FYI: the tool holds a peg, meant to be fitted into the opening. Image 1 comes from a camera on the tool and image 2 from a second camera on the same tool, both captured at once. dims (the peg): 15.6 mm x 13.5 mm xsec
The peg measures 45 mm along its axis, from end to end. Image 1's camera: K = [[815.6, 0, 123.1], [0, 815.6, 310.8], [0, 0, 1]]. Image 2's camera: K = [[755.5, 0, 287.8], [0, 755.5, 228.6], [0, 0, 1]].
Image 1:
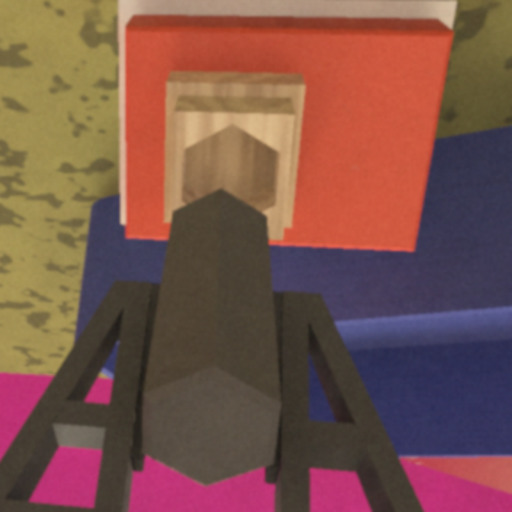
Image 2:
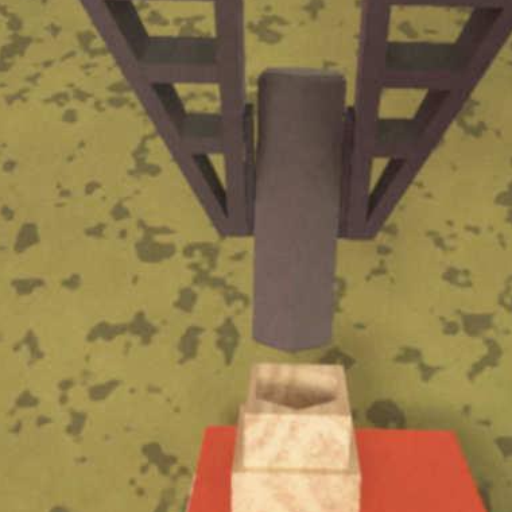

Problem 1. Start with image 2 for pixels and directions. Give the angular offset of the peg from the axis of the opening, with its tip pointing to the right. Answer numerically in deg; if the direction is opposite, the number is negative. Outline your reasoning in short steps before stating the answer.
Tip at (291, 335)
30 mm back along its center line: (298, 167)
If it were straight, that would be at (296, 165)
The difference has a component of 2.4 px to the right
At about 6.11 px/mm, that's 2.4 / 6.11 = 0.4 mm
Its tail end leans asin(0.4 / 30) = 1° that way, so its tip points to the left
=> -1

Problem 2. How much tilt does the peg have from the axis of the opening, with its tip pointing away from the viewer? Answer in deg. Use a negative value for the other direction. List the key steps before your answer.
If it were straight, the peg would be seen about 68° from end-on
It's seen about 65° from end-on
Its tail end leans 68 - 65 = 3° toward the viewer, so its tip points away from the viewer
=> 3

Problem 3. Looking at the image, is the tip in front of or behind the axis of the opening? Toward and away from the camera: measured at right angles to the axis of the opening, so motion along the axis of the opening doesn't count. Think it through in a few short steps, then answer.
Image 2: tip at (291, 335), opening at (297, 387)
Image 1: tip at (218, 235), opening at (229, 177)
Let g be the gap along the axis, d the offset away from image 2's camera, and s the offset to the right in image 2
s ≈ -1.2 mm
In image 2 it looks 8.9 mm out along the axis: 0.9 g + 0.44 d = 8.9
In image 1 it looks 8.4 mm out along the axis: 0.33 g - 0.94 d + 0.02 s = 8.4
Solving: g = 12.2 mm, d = -4.7 mm
=> In front

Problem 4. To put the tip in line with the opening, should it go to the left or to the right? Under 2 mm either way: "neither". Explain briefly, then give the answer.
Tip at (291, 335), opening at (297, 387)
Gap along the axis ≈ 12.2 mm
Pushed straight in, it lands at (290, 399)
Its miss has a component of 6.6 px to the left
Scale that way ≈ 5.52 px/mm
Offset = 6.6 / 5.52 = 1.2 mm
=> neither
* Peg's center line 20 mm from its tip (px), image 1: (214, 304)
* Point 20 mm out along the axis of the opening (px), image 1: (227, 227)
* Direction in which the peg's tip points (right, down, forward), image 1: [0.12, -0.52, 0.85]
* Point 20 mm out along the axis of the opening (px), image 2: (300, 284)
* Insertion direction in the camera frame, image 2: [-0.02, 0.97, 0.25]
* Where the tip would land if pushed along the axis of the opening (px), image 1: (220, 205)

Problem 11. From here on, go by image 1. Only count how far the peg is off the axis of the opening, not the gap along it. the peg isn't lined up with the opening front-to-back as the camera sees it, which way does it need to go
forward, toward the camera

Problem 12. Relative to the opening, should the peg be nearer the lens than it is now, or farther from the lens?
Nearer
